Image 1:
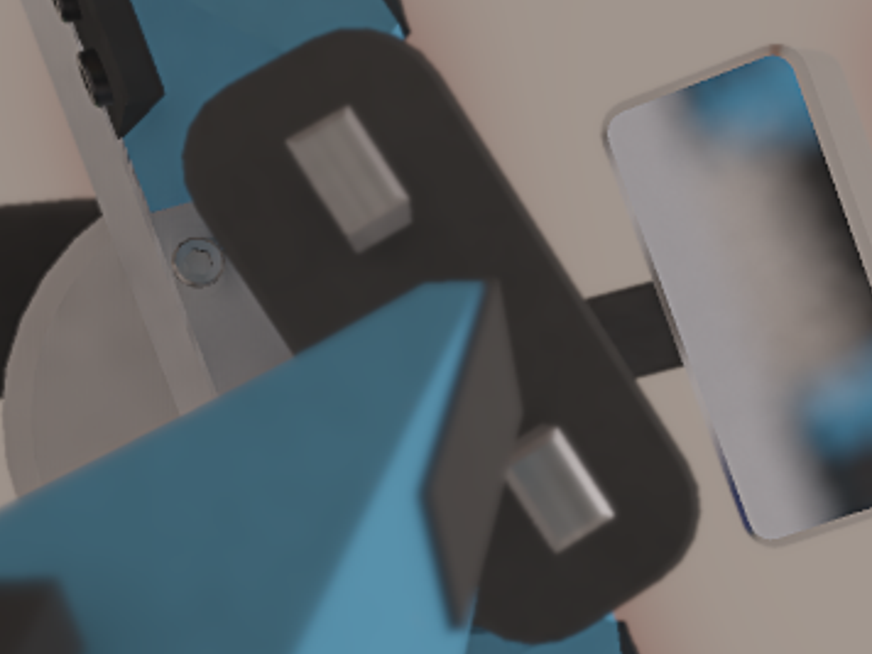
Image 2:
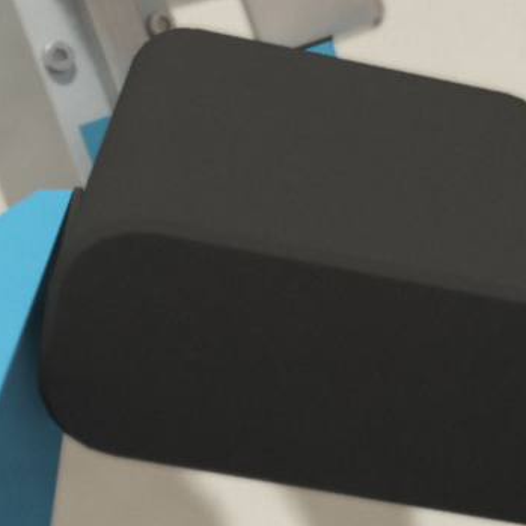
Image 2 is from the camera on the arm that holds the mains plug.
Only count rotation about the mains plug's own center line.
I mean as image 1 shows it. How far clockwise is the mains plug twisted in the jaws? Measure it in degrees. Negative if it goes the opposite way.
-13
